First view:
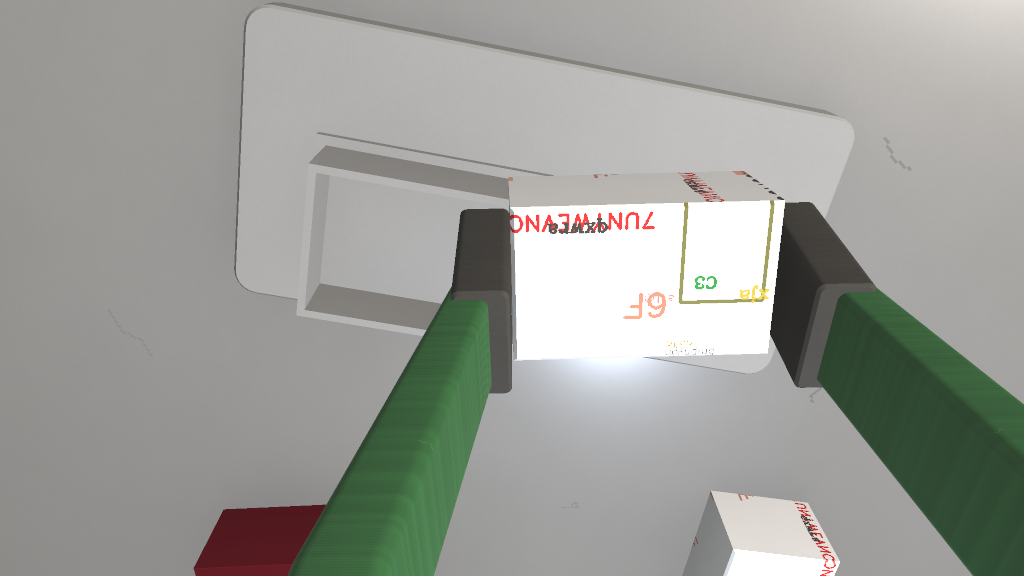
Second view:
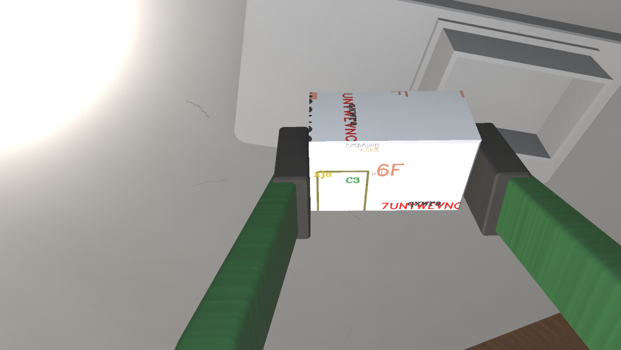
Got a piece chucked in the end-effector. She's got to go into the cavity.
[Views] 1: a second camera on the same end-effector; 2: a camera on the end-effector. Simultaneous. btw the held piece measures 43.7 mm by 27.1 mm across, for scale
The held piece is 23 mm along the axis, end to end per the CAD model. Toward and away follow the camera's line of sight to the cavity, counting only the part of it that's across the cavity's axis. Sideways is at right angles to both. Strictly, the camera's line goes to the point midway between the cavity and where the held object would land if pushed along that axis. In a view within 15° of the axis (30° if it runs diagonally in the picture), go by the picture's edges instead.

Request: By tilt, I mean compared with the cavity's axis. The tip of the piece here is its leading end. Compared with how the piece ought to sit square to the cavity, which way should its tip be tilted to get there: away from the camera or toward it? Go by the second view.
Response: Away from the camera
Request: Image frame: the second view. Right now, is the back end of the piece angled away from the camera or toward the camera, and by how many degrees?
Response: Away from the camera, 2.2 degrees
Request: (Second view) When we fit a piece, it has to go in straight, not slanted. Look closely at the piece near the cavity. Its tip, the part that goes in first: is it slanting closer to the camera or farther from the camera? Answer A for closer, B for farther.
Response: A
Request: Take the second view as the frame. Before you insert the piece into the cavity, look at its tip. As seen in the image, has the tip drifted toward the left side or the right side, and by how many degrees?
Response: The right side, 1.7 degrees
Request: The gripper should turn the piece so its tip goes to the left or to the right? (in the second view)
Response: So the tip goes to the left.
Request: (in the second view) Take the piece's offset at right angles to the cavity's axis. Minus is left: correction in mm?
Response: 36.3 mm
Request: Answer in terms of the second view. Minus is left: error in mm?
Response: -36.3 mm
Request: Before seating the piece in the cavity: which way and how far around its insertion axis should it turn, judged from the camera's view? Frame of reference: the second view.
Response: clockwise 12.0°
